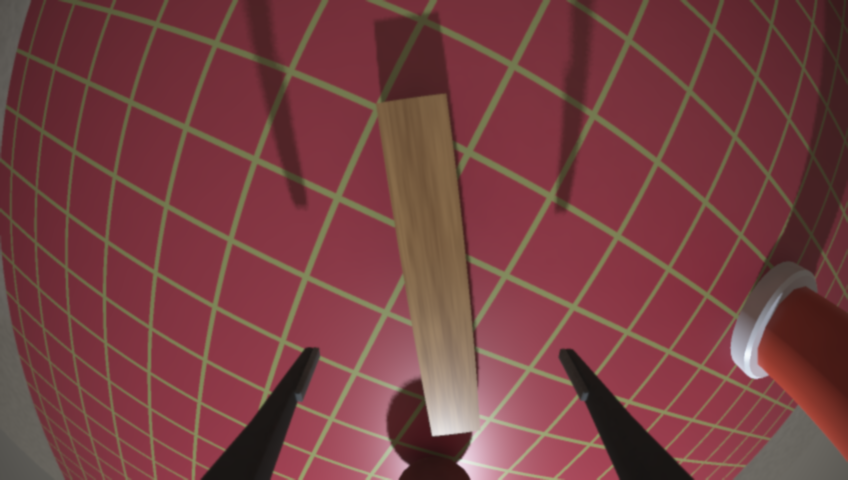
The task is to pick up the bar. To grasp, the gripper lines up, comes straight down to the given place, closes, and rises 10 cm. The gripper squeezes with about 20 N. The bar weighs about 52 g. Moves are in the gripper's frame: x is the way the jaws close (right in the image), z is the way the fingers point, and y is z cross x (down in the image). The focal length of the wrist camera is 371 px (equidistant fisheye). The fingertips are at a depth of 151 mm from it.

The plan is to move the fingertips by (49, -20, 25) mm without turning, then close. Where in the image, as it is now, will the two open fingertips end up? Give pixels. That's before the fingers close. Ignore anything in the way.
(433, 289) and (634, 287)

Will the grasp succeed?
No.

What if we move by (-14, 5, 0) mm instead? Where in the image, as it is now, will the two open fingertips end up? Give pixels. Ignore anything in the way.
(291, 358) and (527, 363)

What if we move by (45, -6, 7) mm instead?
(424, 336) and (638, 328)

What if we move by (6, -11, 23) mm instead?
(340, 304) and (558, 306)

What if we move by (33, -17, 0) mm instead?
(394, 320) and (630, 315)

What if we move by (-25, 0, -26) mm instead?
(243, 383) and (516, 395)
